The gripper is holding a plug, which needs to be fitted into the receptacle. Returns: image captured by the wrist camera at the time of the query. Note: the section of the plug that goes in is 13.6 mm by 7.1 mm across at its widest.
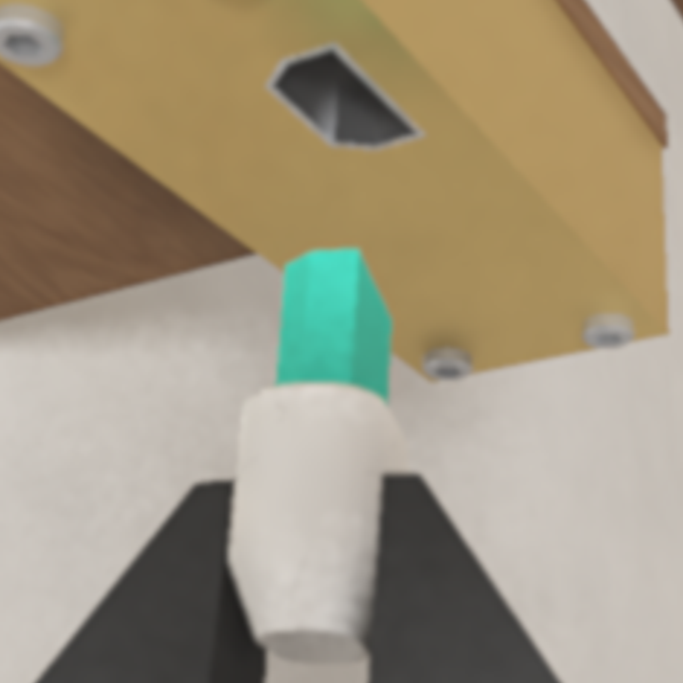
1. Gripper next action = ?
Roll the plug 18.7 deg anticlockwise, as seen from its tail end. Move the plug 1 mm to the left and 8 mm toward the viewer. Then push it straight in.
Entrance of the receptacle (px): [340, 104]
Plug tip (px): [337, 285]
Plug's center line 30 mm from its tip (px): [317, 610]
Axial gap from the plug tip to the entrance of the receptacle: 14 mm
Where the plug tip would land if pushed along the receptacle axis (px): [346, 152]
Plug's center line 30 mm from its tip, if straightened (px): [317, 610]
